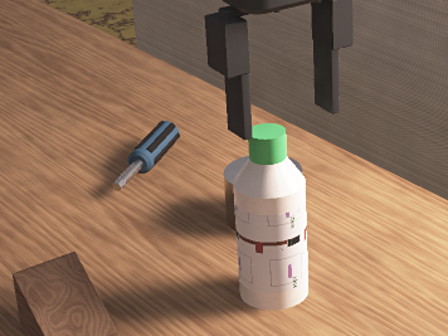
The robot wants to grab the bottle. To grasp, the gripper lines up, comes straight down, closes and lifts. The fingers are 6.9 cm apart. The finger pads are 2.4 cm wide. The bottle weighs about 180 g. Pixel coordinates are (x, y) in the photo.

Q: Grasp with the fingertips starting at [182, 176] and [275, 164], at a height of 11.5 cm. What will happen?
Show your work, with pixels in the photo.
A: Way in: a finger hits the bottle at [272, 128].
Answer: A finger hits the bottle on the way in.
